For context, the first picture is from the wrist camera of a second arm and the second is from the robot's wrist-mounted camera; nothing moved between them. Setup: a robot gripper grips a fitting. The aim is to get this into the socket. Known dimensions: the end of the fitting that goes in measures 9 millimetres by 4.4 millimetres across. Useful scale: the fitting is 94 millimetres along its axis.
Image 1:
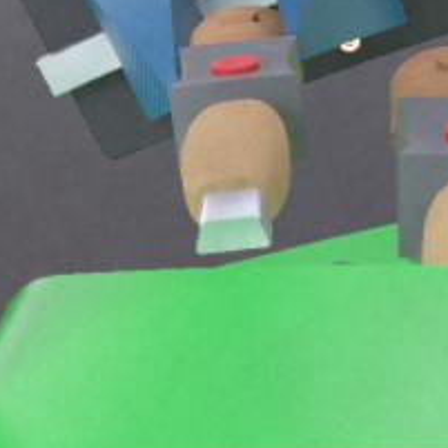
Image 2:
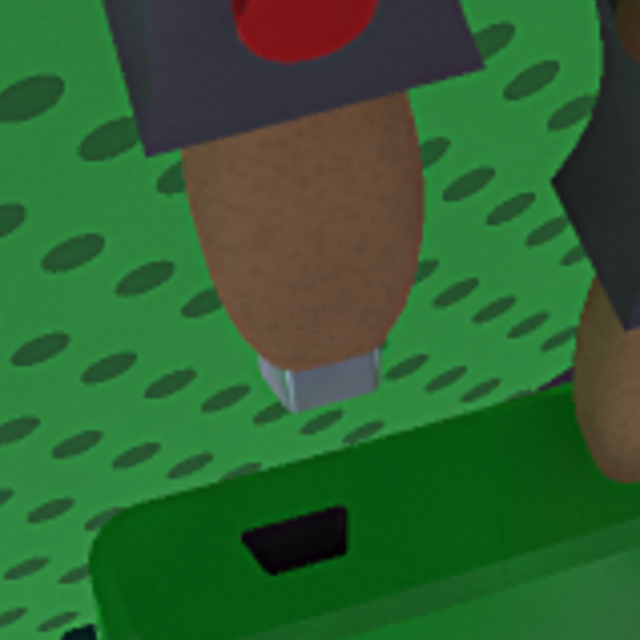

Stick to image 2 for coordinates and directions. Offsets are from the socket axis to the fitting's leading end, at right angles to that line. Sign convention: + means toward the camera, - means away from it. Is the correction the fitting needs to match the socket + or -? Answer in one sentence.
The correction is +.
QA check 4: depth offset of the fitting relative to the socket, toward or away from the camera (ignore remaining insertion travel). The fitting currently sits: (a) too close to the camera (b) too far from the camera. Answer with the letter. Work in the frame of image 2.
b
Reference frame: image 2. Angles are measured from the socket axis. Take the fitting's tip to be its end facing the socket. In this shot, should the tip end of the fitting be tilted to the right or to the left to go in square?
It should be tilted to the left.
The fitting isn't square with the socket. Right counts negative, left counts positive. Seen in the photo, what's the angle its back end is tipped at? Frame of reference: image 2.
5°
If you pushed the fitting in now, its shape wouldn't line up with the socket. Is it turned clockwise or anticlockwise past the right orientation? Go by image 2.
It's turned clockwise past it.
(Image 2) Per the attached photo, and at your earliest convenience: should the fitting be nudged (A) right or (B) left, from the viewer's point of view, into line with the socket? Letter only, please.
B
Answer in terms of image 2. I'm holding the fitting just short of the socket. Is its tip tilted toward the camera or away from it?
Away from the camera.
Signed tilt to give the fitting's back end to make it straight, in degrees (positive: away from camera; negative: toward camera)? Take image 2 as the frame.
+2°
